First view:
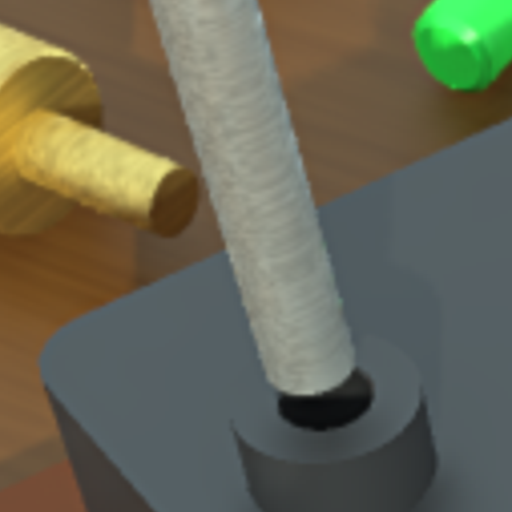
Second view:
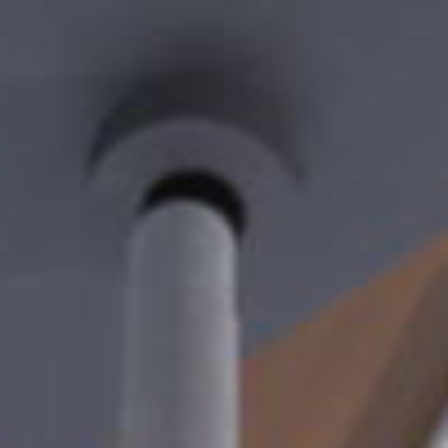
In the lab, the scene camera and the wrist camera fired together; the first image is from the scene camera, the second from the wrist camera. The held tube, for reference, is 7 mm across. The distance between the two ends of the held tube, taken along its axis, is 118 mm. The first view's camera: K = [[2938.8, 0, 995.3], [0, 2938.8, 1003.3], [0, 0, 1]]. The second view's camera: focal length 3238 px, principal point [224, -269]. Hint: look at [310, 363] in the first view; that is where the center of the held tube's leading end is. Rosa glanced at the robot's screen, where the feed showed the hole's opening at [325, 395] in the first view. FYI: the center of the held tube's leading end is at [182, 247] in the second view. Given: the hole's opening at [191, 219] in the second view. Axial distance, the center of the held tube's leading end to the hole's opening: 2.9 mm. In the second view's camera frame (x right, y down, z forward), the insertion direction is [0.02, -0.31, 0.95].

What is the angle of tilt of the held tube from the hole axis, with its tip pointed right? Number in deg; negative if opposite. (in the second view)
-1
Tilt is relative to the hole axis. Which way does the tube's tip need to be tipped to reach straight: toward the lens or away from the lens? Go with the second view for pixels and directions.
Away from the lens, by 2°.
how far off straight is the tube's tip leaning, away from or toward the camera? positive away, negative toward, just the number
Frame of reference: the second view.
-2°
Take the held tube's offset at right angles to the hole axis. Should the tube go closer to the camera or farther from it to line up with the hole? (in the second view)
Closer
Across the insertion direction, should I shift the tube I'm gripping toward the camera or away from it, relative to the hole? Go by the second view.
I should shift it toward the camera.
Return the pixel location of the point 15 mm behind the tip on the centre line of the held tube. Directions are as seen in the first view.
[265, 211]
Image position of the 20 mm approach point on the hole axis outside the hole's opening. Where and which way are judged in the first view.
[276, 189]
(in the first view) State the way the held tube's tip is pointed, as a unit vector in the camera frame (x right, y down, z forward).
[0.03, 0.56, 0.82]
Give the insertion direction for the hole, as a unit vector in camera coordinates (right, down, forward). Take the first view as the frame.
[-0.01, 0.58, 0.81]
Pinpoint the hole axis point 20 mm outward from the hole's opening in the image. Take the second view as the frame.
[181, 364]
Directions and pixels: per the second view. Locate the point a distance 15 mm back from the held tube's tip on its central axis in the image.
[179, 364]
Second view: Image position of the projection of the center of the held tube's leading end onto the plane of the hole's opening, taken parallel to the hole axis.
[183, 228]
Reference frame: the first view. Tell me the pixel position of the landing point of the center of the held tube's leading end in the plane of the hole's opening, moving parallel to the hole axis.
[317, 391]
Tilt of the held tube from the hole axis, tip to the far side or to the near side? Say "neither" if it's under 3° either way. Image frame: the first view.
neither
